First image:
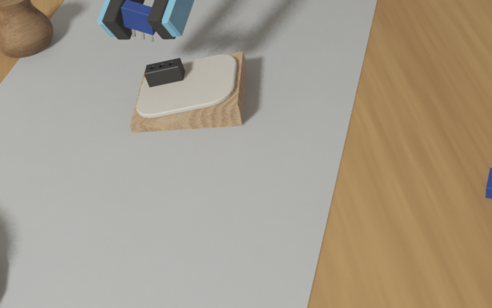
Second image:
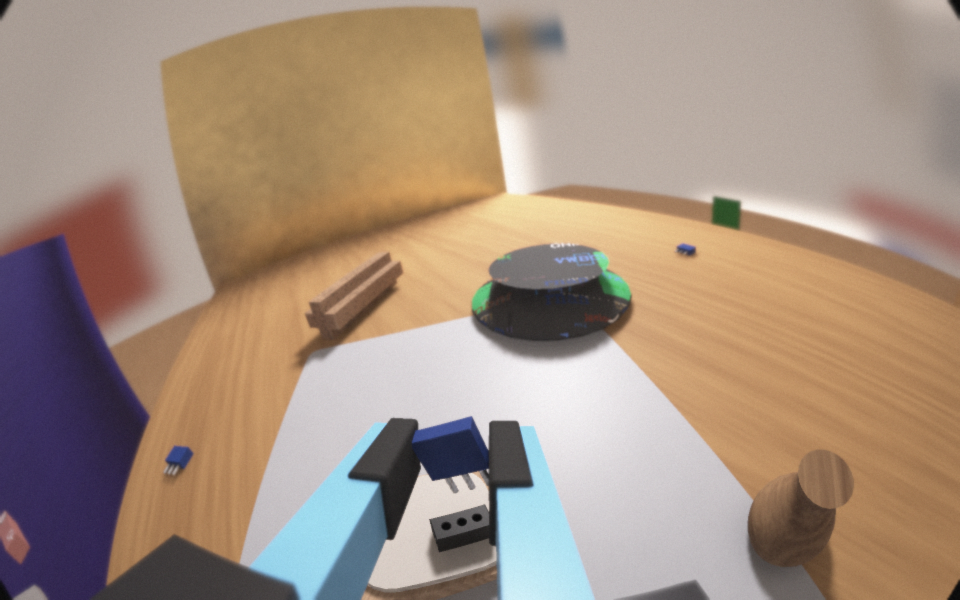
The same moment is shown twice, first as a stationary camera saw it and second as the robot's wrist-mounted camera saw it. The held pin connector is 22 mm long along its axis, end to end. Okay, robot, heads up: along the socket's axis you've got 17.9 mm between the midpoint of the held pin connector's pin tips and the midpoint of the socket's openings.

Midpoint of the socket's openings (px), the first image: (161, 65)
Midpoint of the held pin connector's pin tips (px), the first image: (143, 38)
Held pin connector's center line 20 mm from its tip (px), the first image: (138, 10)
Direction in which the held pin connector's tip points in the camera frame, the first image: [0.01, 0.59, 0.81]
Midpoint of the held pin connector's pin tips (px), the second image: (472, 487)
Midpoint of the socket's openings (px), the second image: (461, 521)
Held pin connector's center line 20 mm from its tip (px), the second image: (443, 435)
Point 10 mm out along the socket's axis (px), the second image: (460, 505)
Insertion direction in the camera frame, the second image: [0.01, 0.92, 0.39]
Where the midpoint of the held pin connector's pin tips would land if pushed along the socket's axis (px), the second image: (473, 518)
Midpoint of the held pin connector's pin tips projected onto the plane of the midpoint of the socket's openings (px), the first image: (154, 66)
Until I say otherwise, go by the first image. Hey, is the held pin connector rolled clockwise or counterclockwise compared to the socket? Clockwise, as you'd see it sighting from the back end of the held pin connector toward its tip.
Clockwise
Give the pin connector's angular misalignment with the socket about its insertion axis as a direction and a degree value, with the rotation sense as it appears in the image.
clockwise 21 deg
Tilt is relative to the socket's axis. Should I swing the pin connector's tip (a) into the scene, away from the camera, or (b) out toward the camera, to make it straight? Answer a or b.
b
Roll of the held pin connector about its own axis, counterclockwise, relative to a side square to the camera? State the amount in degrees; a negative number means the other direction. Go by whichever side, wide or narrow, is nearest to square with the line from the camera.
-32
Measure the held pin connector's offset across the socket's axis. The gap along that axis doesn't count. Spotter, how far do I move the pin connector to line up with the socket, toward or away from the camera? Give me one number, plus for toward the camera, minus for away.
+1.5 mm
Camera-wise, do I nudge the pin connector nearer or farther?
nearer
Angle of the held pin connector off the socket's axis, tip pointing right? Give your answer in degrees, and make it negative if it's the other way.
-10
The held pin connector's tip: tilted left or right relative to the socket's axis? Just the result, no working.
Left
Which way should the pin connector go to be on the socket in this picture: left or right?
right
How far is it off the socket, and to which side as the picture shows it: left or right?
3.7 mm to the left
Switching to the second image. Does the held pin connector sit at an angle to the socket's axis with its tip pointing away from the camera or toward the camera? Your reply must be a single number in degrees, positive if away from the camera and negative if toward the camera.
-11
